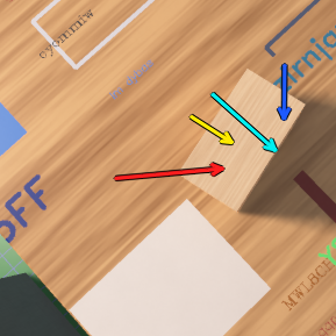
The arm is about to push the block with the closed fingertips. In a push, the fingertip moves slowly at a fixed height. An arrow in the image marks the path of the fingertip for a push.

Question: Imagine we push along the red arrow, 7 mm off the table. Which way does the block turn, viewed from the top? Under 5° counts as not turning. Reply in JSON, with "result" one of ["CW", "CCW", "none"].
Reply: {"result": "CCW"}
